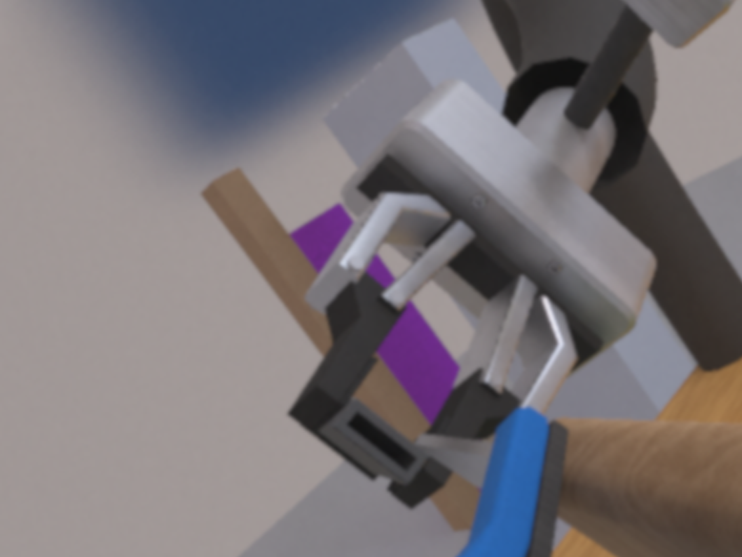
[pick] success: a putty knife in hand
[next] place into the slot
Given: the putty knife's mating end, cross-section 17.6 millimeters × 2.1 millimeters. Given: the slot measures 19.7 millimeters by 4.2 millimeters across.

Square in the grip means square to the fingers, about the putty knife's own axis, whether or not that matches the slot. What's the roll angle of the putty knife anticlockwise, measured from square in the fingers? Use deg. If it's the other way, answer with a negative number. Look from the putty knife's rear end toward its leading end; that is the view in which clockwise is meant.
0
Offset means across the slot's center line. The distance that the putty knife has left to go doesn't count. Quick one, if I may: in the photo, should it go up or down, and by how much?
Up, 2.0 mm
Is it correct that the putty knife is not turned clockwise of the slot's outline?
Yes
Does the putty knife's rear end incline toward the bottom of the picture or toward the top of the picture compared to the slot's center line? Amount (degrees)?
0°
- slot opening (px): (382, 441)
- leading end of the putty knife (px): (445, 462)
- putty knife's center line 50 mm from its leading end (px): (535, 482)
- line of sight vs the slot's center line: 11°
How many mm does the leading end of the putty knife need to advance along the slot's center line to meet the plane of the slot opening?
Unclear from nearly end-on: roughly 52 to 78 mm. A look from the side would settle it.
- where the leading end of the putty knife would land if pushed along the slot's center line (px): (383, 450)
